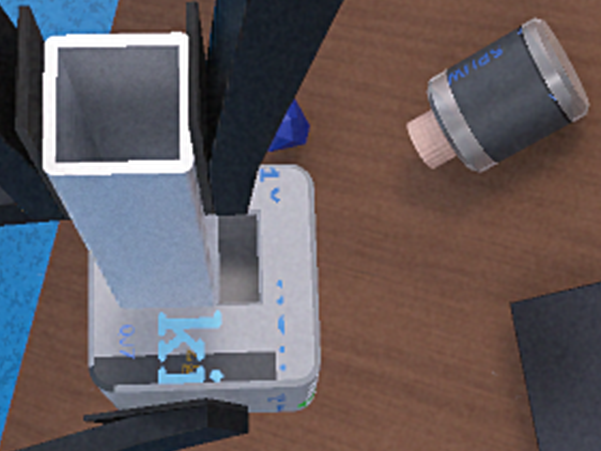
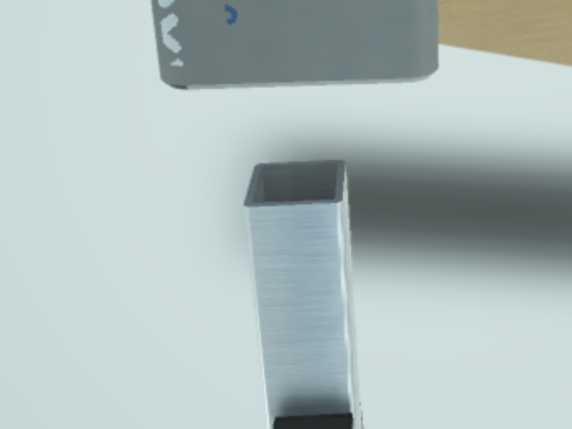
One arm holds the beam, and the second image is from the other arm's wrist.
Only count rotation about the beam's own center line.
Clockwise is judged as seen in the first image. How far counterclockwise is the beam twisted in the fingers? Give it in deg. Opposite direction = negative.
0.0
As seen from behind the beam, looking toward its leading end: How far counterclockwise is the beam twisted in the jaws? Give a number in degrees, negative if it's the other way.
0.0
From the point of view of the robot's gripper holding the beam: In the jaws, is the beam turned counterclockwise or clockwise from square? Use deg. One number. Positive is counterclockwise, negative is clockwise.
0.0
